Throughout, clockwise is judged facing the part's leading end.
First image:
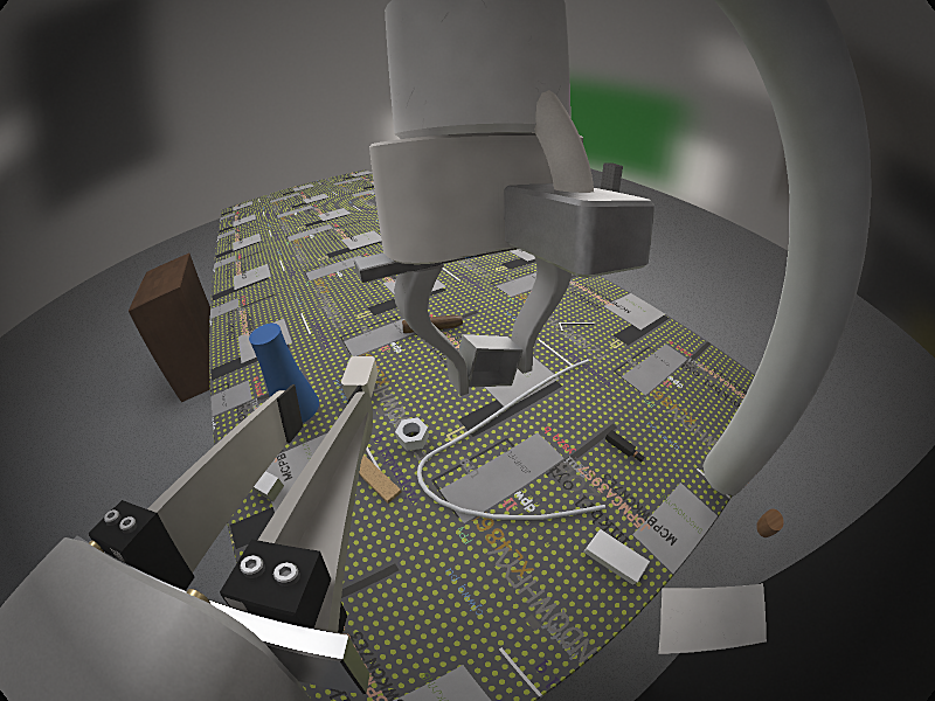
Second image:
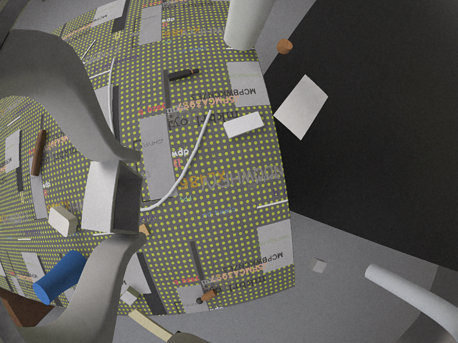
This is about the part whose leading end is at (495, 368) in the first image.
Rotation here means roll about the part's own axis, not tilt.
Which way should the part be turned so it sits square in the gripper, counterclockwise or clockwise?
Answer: counterclockwise
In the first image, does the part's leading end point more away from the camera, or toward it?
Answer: toward
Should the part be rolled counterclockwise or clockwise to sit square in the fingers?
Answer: counterclockwise
